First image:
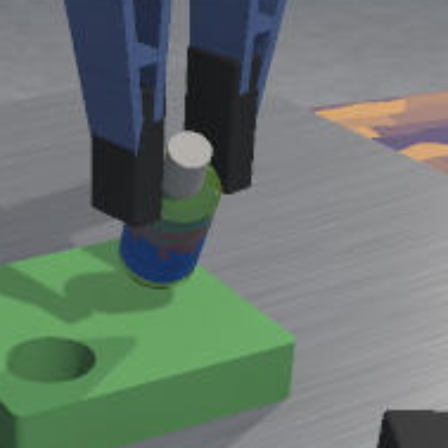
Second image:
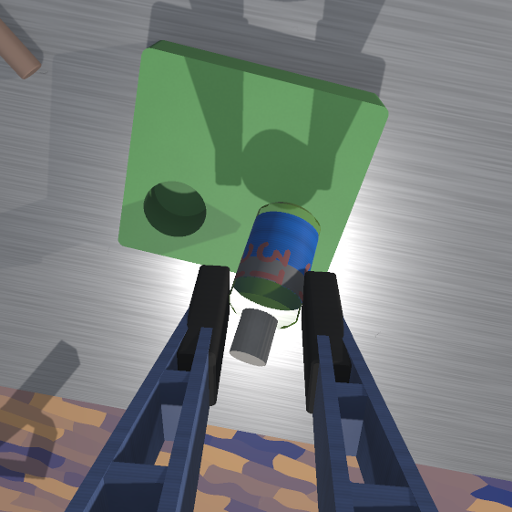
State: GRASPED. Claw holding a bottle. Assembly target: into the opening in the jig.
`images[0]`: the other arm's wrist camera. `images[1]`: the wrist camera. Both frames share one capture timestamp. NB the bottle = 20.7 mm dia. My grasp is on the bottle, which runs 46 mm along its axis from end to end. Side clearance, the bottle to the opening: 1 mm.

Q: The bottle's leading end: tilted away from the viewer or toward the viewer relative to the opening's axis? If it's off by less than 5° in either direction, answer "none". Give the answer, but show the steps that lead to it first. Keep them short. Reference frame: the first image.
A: If it were straight, the bottle would be seen about 64° from end-on
It's seen about 34° from end-on
Its tail end leans 64 - 34 = 30° toward the viewer, so its leading end points away from the viewer
Answer: away

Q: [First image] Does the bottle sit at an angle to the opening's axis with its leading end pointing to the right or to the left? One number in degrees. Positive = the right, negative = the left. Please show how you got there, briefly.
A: Leading end at (156, 259)
30 mm back along its center line: (177, 190)
If it were straight, that would be at (159, 149)
The difference has a component of 16.0 px to the right
At about 4.11 px/mm, that's 16.0 / 4.11 = 3.9 mm
Its tail end leans asin(3.9 / 30) = 7° that way, so its leading end points to the left
Answer: -7

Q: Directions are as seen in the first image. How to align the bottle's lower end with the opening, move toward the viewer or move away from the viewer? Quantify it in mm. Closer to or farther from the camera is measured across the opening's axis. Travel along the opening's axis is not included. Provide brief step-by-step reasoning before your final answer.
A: The first image: leading end at (156, 259), opening at (50, 359)
The second image: leading end at (290, 217), opening at (174, 209)
Let g be the gap along the axis, d the offset away from the first image's camera, and s the offset to the right in the first image
s ≈ 26.7 mm
In the first image it looks 25.5 mm out along the axis: 0.87 g + 0.5 d - 0.02 s = 25.5
In the second image it looks -12.2 mm out along the axis: 0.52 g - 0.81 d + 0.25 s = -12.2
Solving: g = 12.1 mm, d = 31.1 mm
Answer: 31.1 mm toward
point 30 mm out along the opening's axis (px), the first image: (48, 248)
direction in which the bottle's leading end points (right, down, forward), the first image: [-0.09, 0.40, 0.91]
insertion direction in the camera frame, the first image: [0.02, 0.82, 0.57]
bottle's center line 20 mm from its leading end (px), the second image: (273, 272)
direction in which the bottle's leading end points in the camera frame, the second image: [0.31, -0.78, 0.54]
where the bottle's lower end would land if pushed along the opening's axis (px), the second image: (289, 199)
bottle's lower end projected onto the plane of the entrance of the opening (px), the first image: (154, 301)

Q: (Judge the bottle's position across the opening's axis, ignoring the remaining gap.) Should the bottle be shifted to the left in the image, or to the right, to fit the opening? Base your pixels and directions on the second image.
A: It should be shifted to the left.

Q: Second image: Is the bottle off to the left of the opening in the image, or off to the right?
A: It's off to the right.
